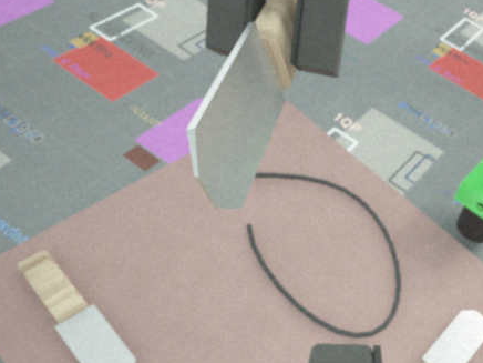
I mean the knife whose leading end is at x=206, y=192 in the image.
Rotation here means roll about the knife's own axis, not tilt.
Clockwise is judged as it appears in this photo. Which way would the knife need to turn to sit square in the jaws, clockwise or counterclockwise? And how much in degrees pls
Clockwise, 19°
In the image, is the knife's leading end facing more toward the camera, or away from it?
Toward
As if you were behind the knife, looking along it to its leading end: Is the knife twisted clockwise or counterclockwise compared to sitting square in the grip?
Clockwise
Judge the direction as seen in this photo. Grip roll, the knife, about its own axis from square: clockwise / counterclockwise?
Counterclockwise
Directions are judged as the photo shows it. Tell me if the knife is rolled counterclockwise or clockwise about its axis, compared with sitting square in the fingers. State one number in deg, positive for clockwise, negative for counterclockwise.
-19
